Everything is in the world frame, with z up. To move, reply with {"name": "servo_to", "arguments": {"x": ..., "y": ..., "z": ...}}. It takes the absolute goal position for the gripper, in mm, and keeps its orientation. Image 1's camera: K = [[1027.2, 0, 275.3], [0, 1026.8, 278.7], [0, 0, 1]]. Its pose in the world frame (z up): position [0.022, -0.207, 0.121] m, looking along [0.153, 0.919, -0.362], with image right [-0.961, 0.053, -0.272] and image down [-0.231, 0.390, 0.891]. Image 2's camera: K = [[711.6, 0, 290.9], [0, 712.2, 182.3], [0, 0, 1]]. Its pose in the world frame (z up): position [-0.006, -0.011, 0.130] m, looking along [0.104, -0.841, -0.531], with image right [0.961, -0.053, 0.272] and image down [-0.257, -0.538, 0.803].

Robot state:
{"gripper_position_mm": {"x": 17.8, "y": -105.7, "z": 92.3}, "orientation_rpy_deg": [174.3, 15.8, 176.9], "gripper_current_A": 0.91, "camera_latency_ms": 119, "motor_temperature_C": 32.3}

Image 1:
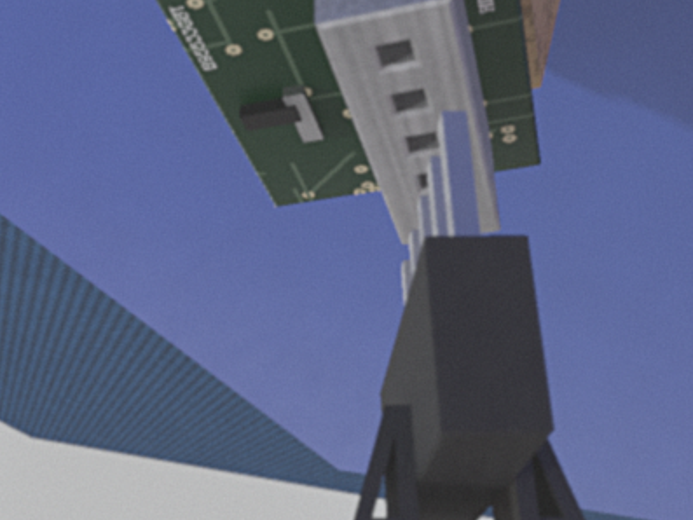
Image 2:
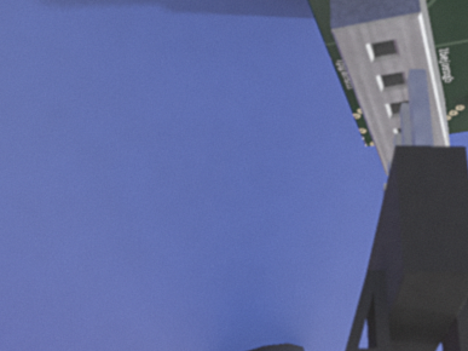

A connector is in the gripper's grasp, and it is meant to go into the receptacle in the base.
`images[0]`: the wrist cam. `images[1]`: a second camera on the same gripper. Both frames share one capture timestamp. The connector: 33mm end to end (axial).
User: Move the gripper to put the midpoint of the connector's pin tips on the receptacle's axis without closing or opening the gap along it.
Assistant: {"name": "servo_to", "arguments": {"x": 18.2, "y": -107.1, "z": 92.3}}
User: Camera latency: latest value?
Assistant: 119 ms
